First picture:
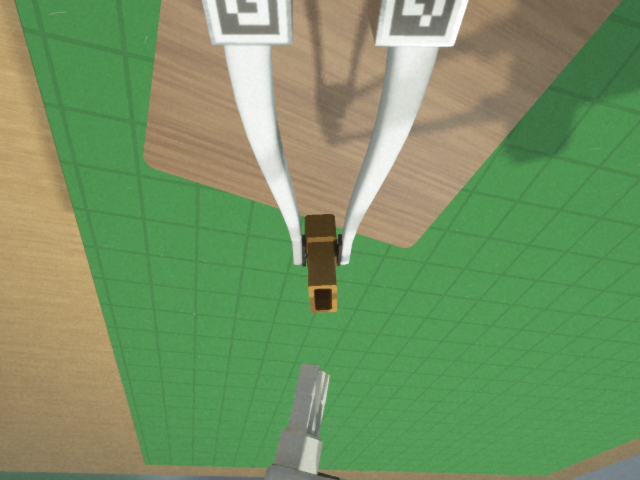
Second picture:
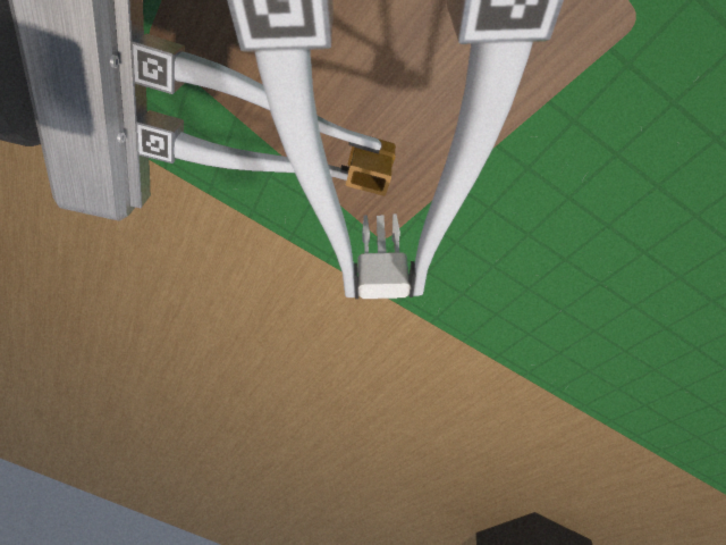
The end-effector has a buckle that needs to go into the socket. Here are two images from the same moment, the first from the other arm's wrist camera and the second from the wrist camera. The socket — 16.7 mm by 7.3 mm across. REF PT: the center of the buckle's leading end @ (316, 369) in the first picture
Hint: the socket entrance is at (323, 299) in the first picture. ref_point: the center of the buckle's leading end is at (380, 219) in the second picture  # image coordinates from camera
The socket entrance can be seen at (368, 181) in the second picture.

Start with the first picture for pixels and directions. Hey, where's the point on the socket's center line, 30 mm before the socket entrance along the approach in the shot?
(326, 372)
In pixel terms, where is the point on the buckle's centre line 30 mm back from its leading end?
(298, 460)
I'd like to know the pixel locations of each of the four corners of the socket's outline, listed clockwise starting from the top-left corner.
(313, 288), (331, 288), (332, 309), (315, 310)
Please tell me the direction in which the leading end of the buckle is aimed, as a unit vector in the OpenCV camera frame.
[0.20, -0.83, 0.52]
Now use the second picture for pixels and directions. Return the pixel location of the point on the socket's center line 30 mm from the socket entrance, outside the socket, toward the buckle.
(363, 213)
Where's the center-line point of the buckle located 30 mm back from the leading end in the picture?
(383, 274)
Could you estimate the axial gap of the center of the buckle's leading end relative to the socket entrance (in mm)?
25.7 mm
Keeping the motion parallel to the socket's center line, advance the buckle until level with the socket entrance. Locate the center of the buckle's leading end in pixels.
(382, 192)
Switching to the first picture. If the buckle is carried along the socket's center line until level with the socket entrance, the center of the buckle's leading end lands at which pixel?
(314, 310)
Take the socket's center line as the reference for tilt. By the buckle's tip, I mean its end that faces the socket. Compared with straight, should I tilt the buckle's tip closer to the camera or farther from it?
Farther from the camera.
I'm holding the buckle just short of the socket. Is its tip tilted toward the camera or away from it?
Toward the camera.
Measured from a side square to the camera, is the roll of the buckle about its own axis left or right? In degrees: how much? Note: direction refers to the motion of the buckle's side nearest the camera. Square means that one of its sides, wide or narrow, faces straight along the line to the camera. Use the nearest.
Left, 21 degrees
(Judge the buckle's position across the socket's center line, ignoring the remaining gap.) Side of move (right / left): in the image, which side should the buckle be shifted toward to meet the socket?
Right
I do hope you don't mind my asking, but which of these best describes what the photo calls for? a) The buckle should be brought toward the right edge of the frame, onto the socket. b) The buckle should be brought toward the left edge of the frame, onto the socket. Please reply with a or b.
a
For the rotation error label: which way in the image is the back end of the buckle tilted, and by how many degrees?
Left, 13°
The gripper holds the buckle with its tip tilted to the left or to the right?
The tip is tilted to the right.
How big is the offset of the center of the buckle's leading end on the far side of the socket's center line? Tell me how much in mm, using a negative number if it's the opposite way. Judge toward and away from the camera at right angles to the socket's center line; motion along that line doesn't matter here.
8.3
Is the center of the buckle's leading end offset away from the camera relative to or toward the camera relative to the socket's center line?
Away
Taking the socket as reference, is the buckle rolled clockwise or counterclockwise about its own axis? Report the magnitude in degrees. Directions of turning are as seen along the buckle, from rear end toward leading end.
Counterclockwise, 15 degrees
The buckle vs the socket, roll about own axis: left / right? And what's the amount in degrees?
Left, 15 degrees
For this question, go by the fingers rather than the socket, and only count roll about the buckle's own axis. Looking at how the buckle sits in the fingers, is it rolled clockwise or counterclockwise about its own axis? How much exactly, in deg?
0 degrees
